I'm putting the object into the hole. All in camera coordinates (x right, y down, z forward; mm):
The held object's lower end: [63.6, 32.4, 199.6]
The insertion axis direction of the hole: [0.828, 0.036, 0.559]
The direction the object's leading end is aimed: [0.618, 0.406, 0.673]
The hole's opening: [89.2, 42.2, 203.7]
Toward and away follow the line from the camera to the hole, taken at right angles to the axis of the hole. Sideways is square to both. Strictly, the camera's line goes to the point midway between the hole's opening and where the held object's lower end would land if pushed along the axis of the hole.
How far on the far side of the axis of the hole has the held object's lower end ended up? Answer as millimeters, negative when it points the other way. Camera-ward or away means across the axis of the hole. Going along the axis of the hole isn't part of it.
8.4
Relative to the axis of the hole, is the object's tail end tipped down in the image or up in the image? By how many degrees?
Up, 18 degrees
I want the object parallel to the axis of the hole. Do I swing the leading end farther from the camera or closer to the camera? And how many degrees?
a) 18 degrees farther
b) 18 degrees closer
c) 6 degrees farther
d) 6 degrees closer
b
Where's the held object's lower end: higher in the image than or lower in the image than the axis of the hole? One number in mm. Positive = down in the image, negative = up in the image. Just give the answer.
-11.3
